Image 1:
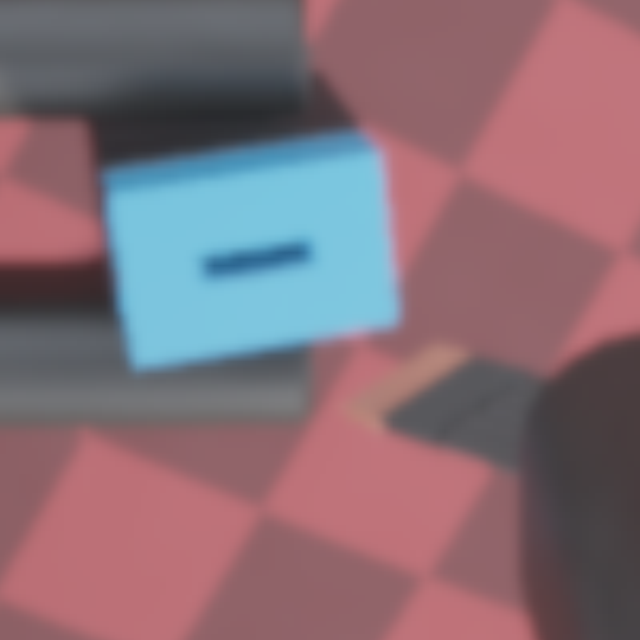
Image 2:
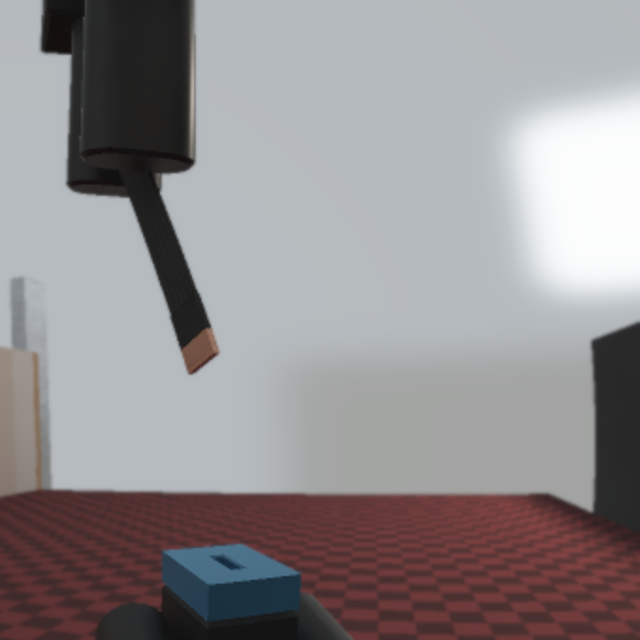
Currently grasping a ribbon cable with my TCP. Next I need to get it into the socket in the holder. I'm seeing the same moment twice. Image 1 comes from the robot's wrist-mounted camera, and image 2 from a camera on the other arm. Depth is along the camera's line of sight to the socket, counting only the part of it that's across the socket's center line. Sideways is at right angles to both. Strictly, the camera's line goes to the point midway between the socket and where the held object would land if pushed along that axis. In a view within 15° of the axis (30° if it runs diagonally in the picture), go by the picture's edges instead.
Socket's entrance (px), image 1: x=256, y=260
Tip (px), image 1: x=393, y=381
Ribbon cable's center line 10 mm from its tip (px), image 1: x=486, y=410
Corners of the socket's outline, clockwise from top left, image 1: x=200, y=257, x=309, y=239, x=312, y=263, x=203, y=281
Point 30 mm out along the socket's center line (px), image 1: x=337, y=430
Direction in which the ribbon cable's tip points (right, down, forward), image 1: [-0.49, 0.06, 0.87]
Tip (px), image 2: x=203, y=363
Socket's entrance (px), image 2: x=227, y=561
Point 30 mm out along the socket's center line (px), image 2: x=226, y=352
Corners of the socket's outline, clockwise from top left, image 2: x=210, y=556, x=222, y=555, x=244, y=568, x=232, y=569
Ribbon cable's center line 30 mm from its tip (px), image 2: x=146, y=201
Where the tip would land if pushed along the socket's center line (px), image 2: x=205, y=556
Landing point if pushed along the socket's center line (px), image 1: x=306, y=227

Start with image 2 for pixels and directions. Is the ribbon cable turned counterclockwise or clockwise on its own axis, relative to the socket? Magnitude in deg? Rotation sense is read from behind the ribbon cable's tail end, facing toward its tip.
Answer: Counterclockwise, 15°

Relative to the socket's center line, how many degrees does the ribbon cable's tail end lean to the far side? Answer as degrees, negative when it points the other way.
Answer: 16

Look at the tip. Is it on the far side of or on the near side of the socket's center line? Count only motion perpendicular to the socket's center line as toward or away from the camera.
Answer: Far side

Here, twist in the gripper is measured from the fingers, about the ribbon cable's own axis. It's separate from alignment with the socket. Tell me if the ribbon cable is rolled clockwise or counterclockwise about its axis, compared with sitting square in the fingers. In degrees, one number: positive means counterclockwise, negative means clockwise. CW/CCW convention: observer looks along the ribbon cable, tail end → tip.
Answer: 22
